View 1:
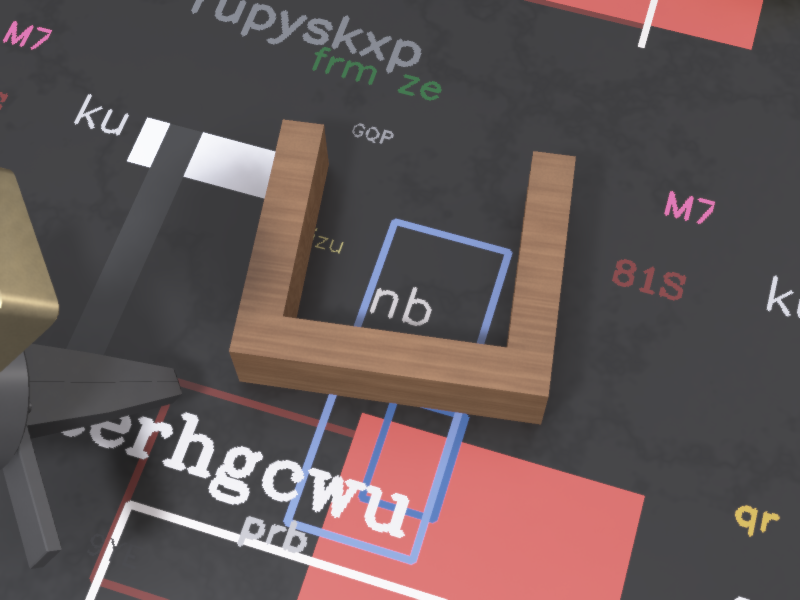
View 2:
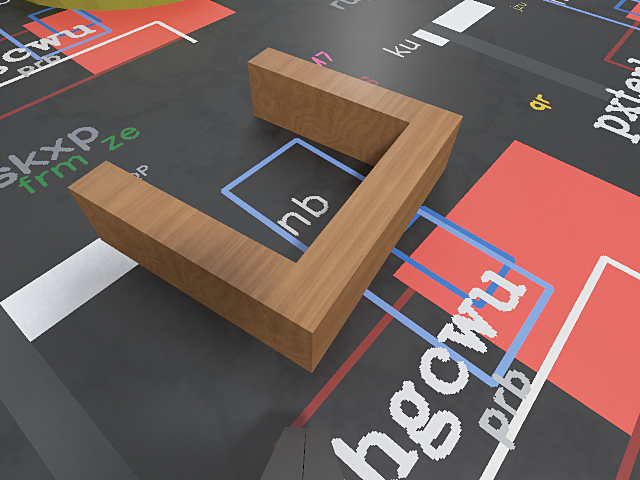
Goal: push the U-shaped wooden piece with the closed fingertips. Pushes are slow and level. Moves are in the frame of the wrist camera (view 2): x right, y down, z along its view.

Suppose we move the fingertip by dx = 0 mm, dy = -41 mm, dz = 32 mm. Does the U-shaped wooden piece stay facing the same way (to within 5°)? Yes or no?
Yes

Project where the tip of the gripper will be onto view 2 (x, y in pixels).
(309, 286)

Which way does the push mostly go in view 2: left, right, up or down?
up

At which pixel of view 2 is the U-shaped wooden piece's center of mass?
(310, 188)

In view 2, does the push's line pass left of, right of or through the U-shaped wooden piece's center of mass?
Through it

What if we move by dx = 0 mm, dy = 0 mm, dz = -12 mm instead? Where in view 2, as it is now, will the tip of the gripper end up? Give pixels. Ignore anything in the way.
(304, 457)

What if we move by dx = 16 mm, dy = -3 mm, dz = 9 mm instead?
(359, 415)

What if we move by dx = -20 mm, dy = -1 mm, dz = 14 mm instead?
(245, 412)

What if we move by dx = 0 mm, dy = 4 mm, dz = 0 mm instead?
(305, 452)
